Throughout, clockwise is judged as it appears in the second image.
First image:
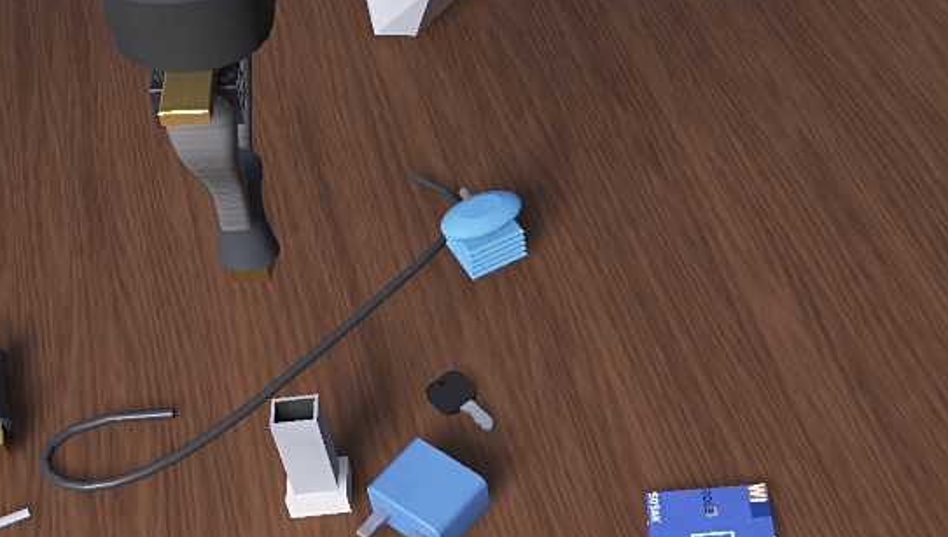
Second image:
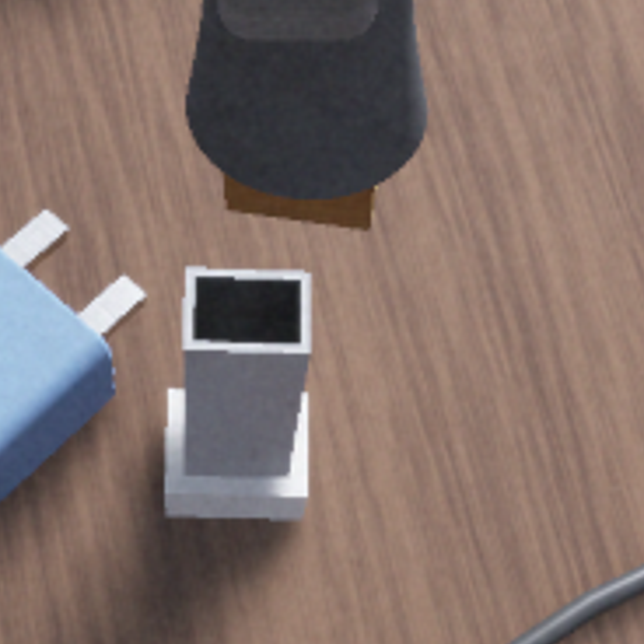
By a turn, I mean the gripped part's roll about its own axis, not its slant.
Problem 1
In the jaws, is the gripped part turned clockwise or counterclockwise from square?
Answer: clockwise
